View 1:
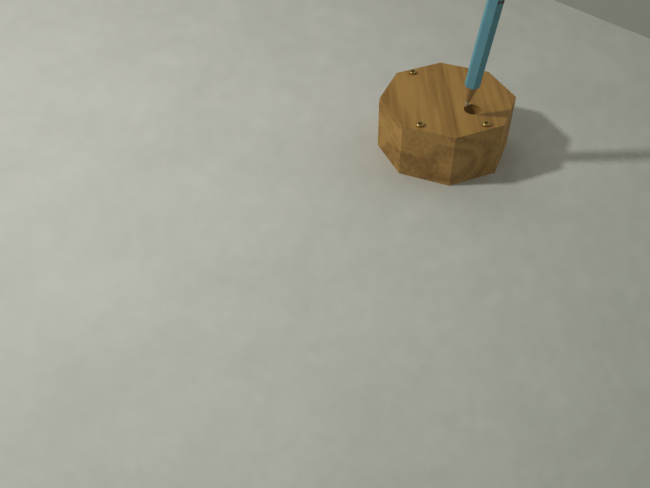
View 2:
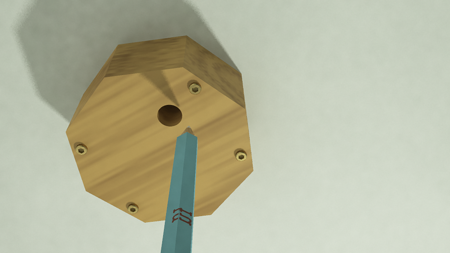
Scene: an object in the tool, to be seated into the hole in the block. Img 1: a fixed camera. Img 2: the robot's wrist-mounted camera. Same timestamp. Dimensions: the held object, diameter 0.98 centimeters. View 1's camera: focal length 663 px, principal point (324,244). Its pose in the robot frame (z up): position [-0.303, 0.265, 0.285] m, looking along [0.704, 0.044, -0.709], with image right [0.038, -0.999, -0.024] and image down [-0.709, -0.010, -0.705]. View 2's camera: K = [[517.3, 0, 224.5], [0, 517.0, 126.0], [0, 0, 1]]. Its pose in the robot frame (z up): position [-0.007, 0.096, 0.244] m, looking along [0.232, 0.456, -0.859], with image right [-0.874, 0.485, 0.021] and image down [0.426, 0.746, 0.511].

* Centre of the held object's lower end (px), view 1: (466,106)
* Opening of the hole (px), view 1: (472,109)
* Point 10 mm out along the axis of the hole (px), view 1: (474,96)
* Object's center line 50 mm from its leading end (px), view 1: (485,35)
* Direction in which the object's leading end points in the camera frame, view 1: [-0.07, 0.66, 0.75]
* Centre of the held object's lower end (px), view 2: (188,126)
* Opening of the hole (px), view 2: (169,115)
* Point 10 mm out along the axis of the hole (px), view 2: (168,126)
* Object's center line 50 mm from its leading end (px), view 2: (183,184)
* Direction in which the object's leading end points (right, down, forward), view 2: [-0.02, -0.41, 0.91]
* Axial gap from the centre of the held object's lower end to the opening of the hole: 0.72 cm
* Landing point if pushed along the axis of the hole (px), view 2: (189,118)
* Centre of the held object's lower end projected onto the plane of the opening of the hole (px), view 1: (464,115)

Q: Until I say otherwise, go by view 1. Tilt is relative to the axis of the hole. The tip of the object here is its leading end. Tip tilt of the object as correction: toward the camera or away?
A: As correction, the tip should be tilted 2.0° toward the camera.

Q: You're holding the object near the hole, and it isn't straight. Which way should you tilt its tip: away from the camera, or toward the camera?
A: toward

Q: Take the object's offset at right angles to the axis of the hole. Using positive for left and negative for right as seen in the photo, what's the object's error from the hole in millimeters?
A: +4.3 mm

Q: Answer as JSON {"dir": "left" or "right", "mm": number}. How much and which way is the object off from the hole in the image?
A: {"dir": "left", "mm": 4.3}

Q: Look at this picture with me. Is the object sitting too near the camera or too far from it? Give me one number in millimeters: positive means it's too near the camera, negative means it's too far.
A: +8.0 mm

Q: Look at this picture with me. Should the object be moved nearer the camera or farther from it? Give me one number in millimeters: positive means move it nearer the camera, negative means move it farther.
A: -8.0 mm

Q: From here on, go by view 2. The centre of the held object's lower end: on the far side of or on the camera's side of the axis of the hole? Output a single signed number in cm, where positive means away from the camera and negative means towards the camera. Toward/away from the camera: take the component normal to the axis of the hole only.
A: 0.04

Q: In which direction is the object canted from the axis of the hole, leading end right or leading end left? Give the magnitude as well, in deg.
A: Right, 0.8 degrees
